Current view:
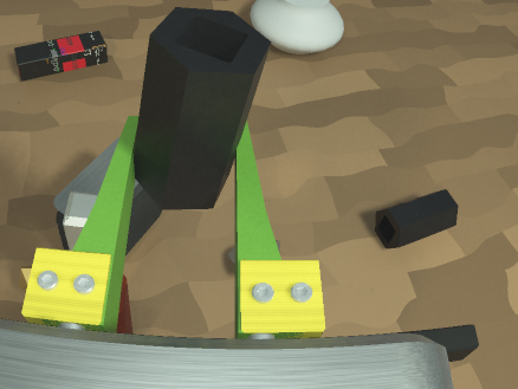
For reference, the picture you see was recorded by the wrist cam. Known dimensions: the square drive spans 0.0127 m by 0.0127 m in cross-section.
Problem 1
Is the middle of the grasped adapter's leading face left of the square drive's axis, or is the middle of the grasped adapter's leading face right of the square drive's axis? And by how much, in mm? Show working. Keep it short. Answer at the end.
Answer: Leading end at [181, 175], square drive at [85, 206]
Gap along the axis ≈ 15.3 mm
Pushed straight on, it lands at [179, 206]
Its miss has a component of 93.4 px right
Scale that way ≈ 3.33 px/mm
Offset = 93.4 / 3.33 = 28.0 mm
=> right, 28.0 mm
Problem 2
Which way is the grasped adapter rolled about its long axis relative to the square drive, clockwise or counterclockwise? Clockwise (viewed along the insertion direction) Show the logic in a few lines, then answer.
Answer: Across its leading end, its midline runs from [142, 159] to [221, 191]
Matched to the square drive, that would run from [138, 168] to [223, 181]
So it's rolled about 19° clockwise
=> clockwise
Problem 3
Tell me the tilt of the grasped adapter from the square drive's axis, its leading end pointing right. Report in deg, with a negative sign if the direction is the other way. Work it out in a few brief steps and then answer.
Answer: Leading end at [181, 175]
30 mm back along its center line: [199, 94]
If it were straight, that would be at [187, 95]
The difference has a component of 12.2 px right
At about 4.16 px/mm, that's 12.2 / 4.16 = 2.9 mm
Its top leans asin(2.9 / 30) = 6° that way, so its leading end points left
=> -6
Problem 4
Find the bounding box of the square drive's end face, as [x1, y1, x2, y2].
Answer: [65, 190, 105, 222]
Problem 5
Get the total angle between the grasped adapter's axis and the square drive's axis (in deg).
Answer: 6°
